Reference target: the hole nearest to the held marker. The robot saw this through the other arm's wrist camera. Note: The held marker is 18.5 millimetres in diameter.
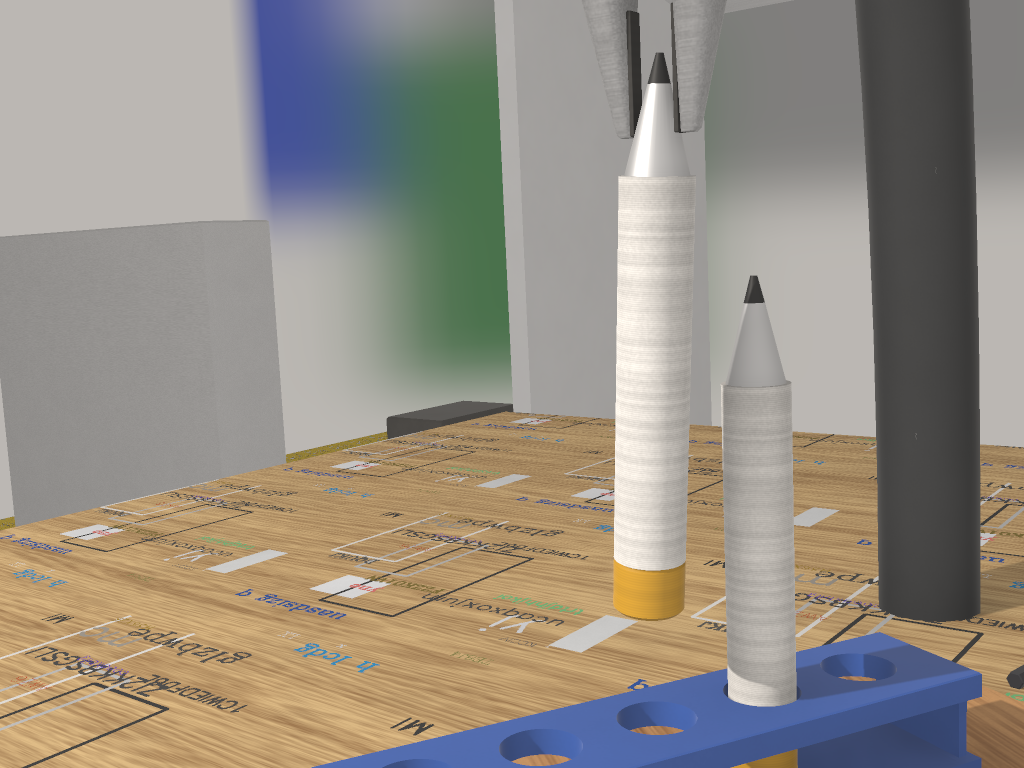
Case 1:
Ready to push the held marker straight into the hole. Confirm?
No. Tilt the held marker's tail end 3° left and 5° to the far side, pivoting on its leading end. Shift the held marker 1.2 mm right. Then slide it straight in.
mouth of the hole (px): x=656, y=717
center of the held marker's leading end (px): x=648, y=608
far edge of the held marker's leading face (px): x=648, y=595
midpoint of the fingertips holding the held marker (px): x=658, y=134
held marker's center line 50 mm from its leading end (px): x=652, y=421
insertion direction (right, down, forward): [0.05, 0.99, 0.12]
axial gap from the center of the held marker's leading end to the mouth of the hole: 29.7 mm
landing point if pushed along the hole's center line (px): x=652, y=716
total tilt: 5°
